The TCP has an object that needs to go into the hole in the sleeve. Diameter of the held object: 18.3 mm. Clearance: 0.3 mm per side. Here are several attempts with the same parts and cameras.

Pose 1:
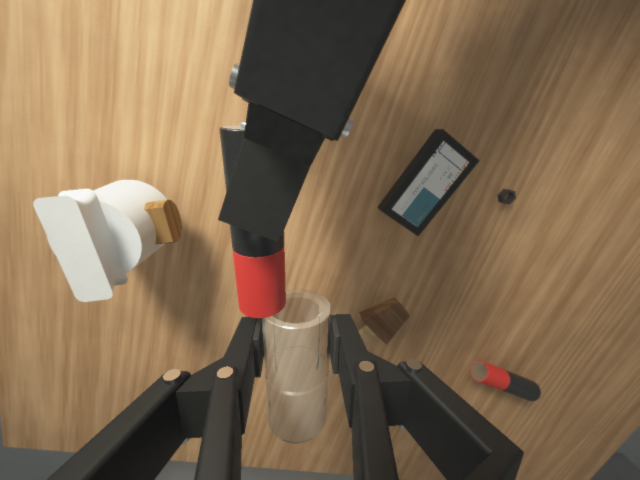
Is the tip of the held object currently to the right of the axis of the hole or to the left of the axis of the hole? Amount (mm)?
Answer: left, 13.4 mm
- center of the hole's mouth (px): [296, 306]
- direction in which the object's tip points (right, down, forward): [-0.03, 0.91, 0.42]

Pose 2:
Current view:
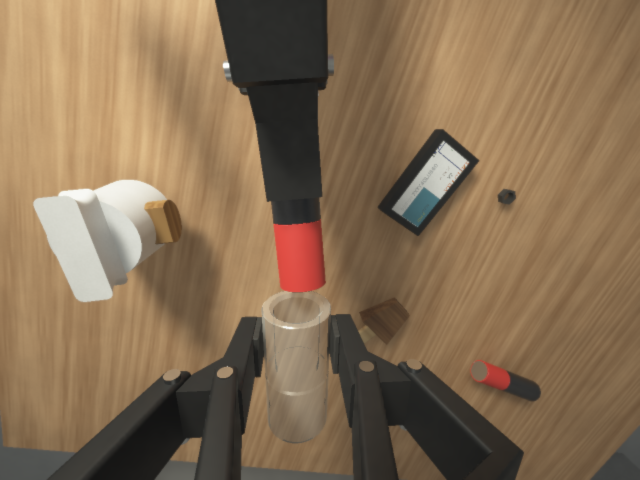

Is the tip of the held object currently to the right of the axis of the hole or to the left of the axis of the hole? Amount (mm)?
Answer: right, 2.6 mm

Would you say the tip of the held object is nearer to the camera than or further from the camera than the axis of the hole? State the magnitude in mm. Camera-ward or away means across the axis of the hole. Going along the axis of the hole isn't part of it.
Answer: further, 1.9 mm
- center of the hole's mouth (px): [296, 306]
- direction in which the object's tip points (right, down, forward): [0.08, 0.98, 0.20]

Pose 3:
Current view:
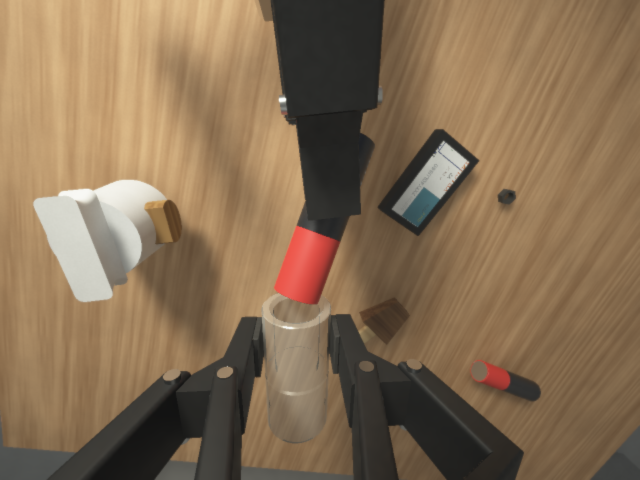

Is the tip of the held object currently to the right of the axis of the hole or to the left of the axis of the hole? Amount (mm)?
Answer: left, 0.3 mm

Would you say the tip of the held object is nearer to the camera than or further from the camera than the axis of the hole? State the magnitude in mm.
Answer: nearer, 2.2 mm
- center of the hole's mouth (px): [296, 306]
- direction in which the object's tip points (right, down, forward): [-0.34, 0.94, 0.00]

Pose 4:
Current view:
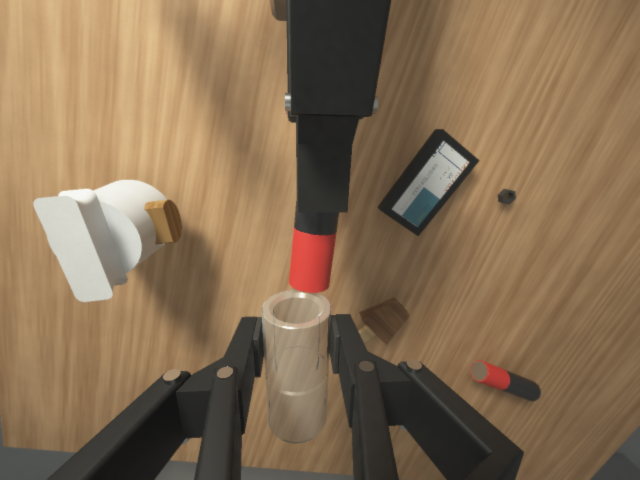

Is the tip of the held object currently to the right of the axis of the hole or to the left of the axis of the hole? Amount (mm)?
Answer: right, 5.2 mm

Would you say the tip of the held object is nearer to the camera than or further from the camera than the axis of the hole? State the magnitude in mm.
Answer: further, 14.7 mm
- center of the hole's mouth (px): [296, 306]
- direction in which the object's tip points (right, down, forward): [-0.11, 0.95, 0.28]
